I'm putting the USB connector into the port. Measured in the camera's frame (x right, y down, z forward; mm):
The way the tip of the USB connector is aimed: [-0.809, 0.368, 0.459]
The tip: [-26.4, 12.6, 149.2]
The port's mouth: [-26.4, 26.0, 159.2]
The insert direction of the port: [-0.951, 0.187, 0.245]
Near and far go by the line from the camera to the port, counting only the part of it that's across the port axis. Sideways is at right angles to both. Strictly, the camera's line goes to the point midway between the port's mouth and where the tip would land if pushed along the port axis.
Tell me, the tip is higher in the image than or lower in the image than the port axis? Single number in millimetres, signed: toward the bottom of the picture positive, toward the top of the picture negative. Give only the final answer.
-12

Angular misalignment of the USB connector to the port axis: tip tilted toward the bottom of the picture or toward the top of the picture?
down

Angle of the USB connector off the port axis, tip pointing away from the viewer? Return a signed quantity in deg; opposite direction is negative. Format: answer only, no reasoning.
15

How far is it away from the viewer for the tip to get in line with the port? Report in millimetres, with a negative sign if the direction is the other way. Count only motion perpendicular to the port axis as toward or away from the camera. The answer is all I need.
10
